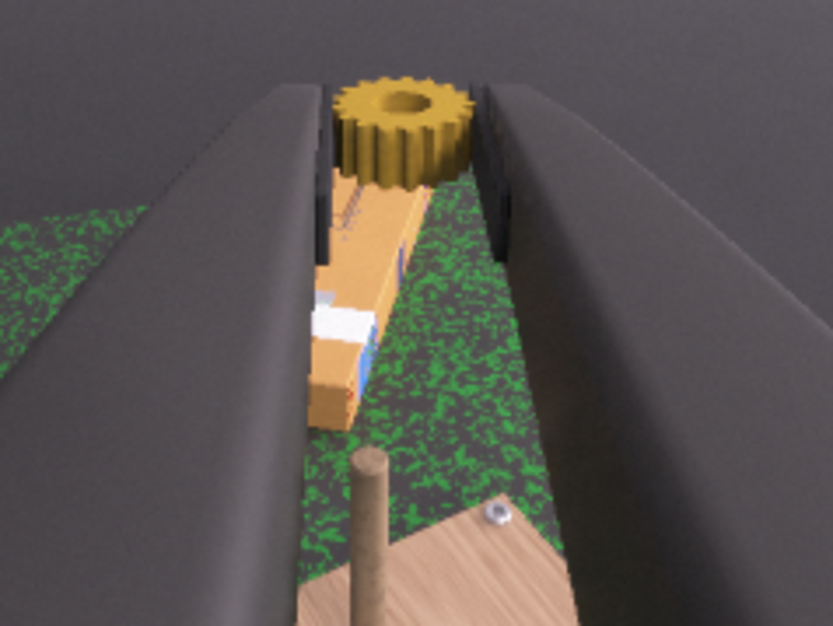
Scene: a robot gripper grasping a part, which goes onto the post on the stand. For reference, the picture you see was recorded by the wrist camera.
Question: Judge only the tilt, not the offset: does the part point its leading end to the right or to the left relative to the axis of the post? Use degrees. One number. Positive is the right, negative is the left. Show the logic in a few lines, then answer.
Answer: Leading end at (401, 160)
10 mm back along its center line: (402, 100)
If it were straight, that would be at (402, 101)
The difference has a component of 0.0 px to the left
At about 6.61 px/mm, that's 0.0 / 6.61 = 0.0 mm
Its rear end leans asin(0.0 / 10) = 0° that way
Final answer: 0
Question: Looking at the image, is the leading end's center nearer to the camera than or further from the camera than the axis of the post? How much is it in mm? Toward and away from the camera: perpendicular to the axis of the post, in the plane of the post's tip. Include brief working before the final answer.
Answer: Leading end at (401, 160), post at (368, 458)
Gap along the axis ≈ 53.7 mm
Pushed straight on, it lands at (397, 430)
Its miss has a component of 28.0 px further from the camera
Scale that way ≈ 4.09 px/mm
Offset = 28.0 / 4.09 = 6.8 mm
Final answer: Further, 6.8 mm
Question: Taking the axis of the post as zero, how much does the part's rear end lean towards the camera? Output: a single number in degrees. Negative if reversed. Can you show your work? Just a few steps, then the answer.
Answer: If it were straight, the part would be seen about 62° from end-on
It's seen about 64° from end-on
Its rear end leans 64 - 62 = 2° further from the camera, so its leading end points nearer to the camera
Final answer: -2
